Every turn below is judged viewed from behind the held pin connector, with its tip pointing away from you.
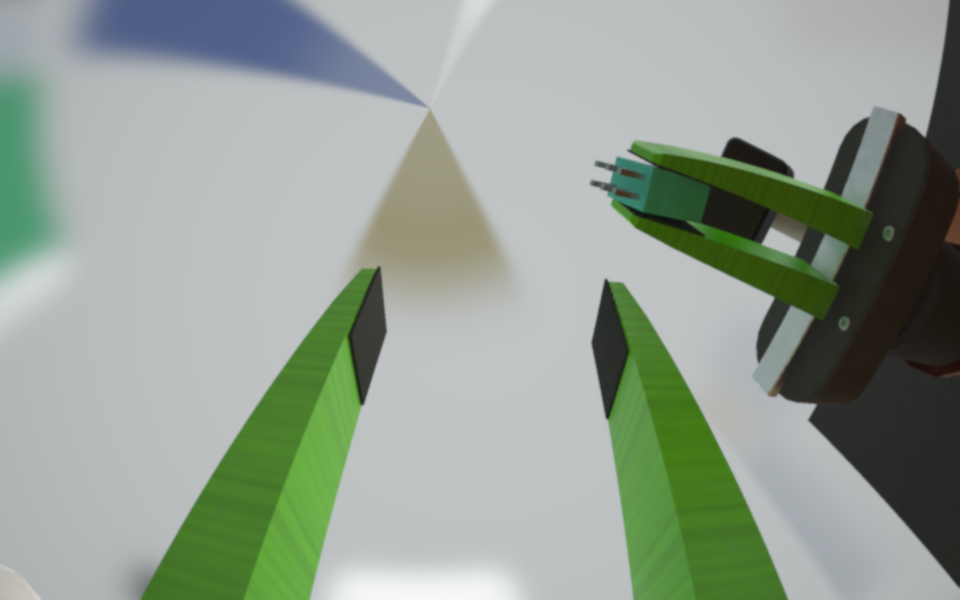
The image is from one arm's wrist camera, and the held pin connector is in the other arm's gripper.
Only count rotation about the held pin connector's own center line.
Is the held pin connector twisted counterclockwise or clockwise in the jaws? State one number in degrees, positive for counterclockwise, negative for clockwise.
-6.1

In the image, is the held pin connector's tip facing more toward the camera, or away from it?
toward
